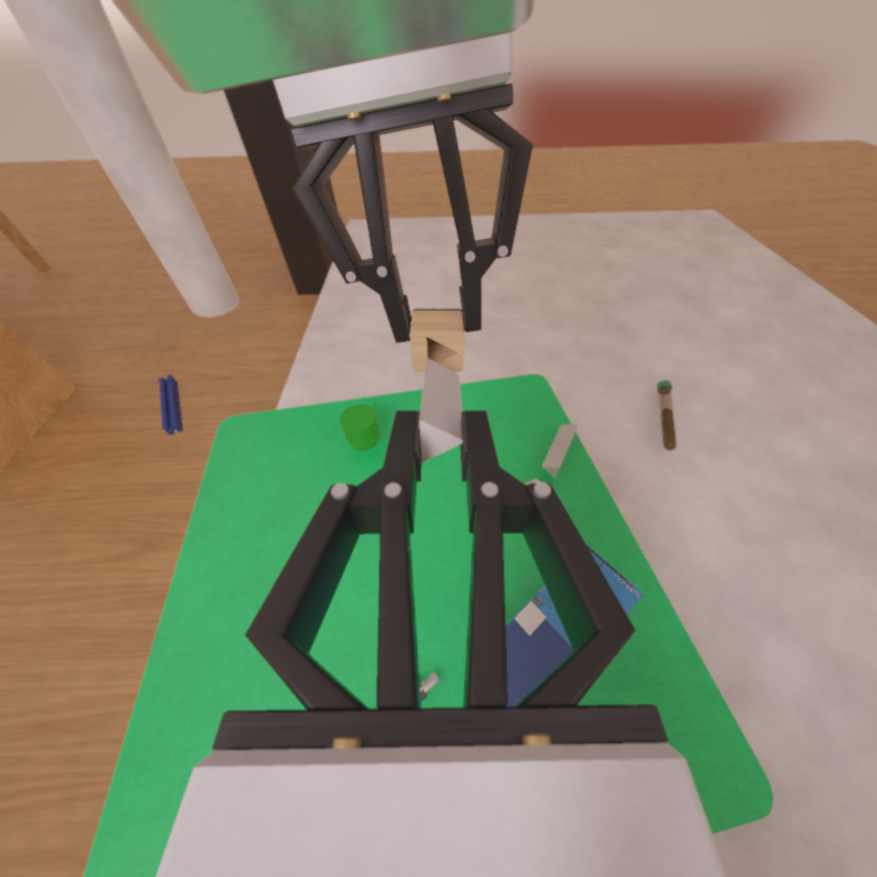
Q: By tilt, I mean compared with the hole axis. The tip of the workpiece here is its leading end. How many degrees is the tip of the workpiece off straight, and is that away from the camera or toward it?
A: 14°, away from the camera
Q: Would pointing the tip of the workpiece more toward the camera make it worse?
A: No
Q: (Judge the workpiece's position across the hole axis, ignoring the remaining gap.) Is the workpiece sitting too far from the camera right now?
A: Yes
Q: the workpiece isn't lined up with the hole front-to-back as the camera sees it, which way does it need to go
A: forward, toward the camera
